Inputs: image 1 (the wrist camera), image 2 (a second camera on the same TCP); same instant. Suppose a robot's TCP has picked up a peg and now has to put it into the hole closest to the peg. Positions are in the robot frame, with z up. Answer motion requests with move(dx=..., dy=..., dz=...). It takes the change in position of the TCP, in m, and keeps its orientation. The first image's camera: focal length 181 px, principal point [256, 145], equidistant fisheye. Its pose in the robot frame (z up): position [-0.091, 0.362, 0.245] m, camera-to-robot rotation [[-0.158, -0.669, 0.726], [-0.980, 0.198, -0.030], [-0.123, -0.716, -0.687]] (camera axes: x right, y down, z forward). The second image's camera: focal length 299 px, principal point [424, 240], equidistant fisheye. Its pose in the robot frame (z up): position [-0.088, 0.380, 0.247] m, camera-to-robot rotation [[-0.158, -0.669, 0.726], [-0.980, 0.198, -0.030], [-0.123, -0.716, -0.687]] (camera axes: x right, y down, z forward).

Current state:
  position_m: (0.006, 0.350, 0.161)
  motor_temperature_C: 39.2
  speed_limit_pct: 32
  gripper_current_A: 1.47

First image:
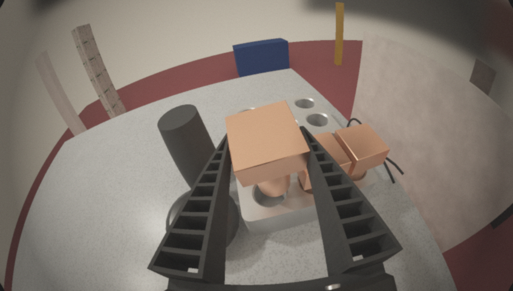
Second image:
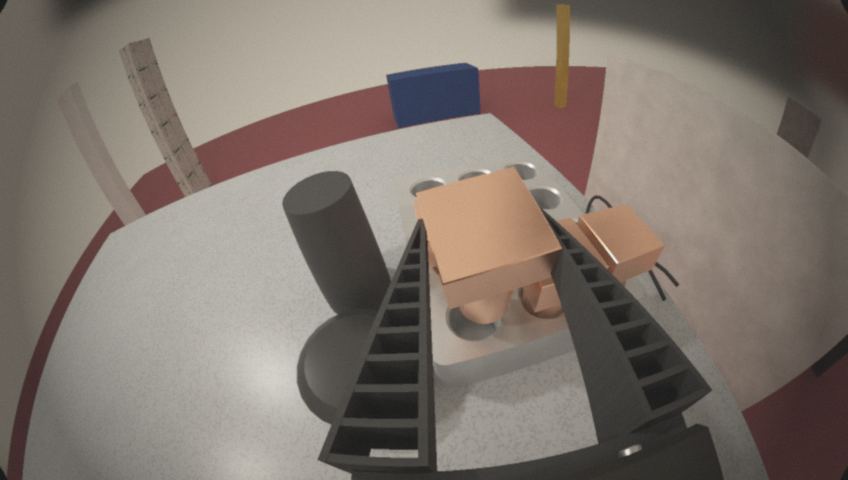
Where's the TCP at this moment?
(0.006, 0.350, 0.161)

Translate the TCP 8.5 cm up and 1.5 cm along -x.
move(dx=-0.015, dy=0.000, dz=0.085)
